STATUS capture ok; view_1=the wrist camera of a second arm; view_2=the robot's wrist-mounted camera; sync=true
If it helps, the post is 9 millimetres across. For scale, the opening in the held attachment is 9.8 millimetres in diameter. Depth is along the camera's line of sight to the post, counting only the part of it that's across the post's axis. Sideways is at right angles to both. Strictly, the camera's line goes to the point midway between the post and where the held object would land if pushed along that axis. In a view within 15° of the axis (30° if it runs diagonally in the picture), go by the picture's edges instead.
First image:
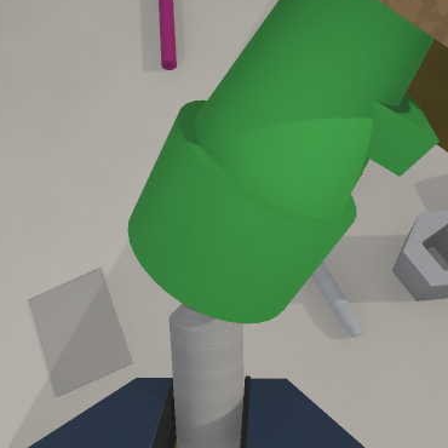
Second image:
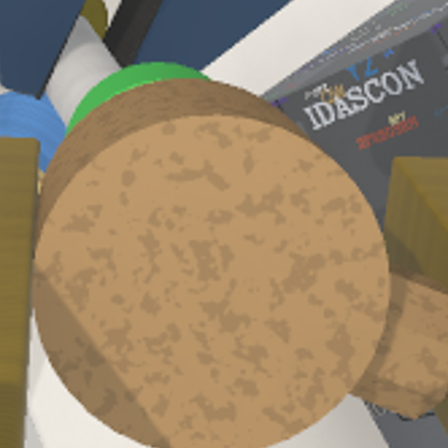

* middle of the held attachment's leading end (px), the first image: (213, 256)
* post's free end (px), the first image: (205, 302)
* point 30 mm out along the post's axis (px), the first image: (195, 31)
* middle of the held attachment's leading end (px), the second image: (156, 153)
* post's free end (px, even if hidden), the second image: (124, 144)
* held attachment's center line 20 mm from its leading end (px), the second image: (173, 198)
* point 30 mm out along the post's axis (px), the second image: (250, 336)
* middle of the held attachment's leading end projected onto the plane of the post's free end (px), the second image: (129, 114)
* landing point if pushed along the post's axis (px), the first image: (215, 315)
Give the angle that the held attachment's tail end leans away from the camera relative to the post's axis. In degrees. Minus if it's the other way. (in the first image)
-22.6
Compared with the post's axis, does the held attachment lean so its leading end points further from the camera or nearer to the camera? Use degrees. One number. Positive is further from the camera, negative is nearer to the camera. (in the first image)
22.6
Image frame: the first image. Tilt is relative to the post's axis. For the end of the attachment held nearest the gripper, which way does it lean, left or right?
right
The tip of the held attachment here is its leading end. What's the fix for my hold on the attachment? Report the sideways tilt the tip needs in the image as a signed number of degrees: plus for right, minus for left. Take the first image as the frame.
26.9°
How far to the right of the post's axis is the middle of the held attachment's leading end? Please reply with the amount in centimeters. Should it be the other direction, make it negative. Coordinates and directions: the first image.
0.1
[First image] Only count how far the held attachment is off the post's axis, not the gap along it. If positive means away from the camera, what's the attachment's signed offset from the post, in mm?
-4 mm
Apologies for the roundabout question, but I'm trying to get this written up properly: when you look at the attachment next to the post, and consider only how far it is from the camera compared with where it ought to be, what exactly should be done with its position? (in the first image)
Move it farther from the camera
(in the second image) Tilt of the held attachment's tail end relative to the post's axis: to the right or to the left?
left
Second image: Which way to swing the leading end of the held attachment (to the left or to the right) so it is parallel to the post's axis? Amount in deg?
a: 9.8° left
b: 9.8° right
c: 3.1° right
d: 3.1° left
d
